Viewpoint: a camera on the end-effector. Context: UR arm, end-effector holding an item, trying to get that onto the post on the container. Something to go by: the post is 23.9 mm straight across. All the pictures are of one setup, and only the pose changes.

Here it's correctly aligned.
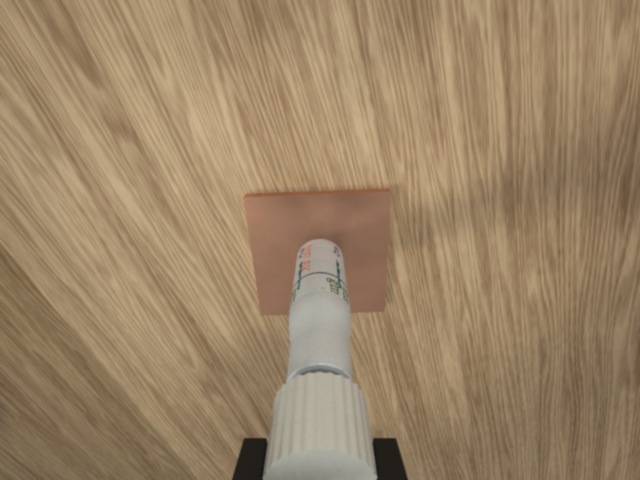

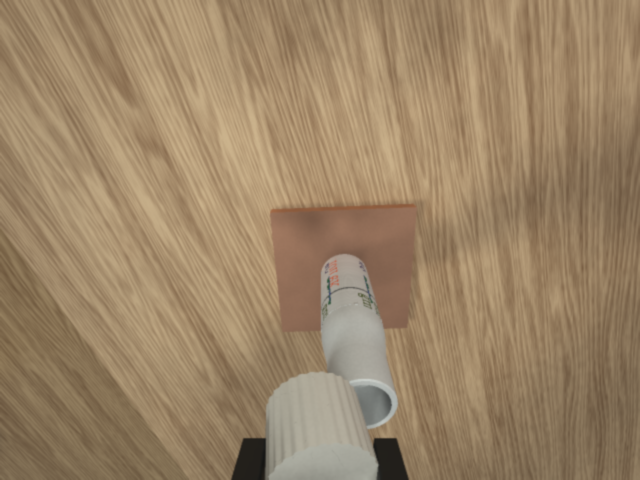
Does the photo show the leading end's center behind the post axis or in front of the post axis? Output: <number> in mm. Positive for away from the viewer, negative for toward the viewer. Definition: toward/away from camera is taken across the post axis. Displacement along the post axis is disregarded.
-3.7
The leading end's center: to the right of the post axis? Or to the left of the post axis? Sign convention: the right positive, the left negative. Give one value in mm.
-17.0
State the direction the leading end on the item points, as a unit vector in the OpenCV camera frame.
[-0.15, -0.38, 0.91]

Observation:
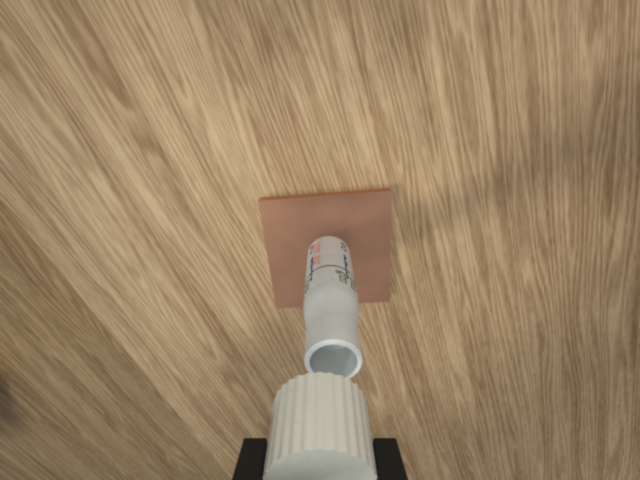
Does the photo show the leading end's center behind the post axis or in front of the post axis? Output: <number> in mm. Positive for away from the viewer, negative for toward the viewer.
-6.3
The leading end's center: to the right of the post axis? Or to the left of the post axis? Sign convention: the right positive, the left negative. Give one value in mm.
-5.2
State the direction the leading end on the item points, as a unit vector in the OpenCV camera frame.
[0.00, -0.43, 0.90]

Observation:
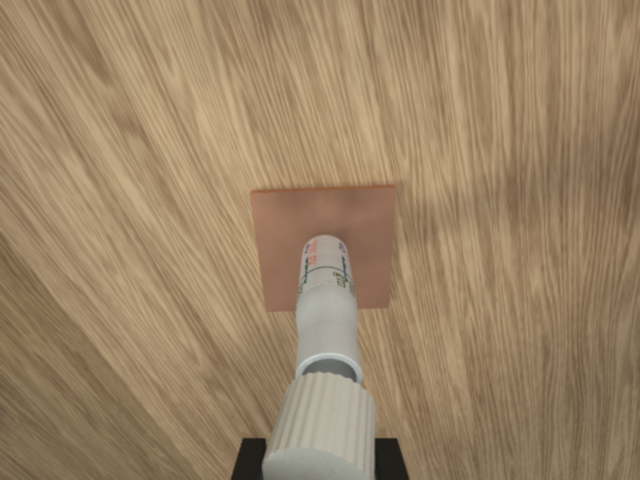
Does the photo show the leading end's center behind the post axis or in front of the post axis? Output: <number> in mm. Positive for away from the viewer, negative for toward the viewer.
2.2
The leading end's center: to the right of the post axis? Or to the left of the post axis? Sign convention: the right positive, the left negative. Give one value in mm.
-0.2
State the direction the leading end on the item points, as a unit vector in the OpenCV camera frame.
[0.18, -0.42, 0.89]
